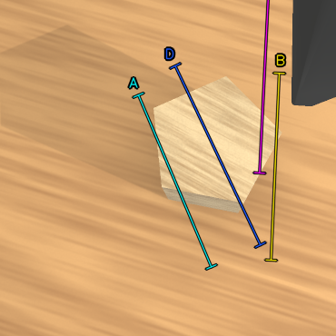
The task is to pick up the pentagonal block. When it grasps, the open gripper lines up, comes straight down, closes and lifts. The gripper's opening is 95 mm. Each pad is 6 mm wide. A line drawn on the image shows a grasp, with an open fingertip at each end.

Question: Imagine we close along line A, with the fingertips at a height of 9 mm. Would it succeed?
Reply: Yes
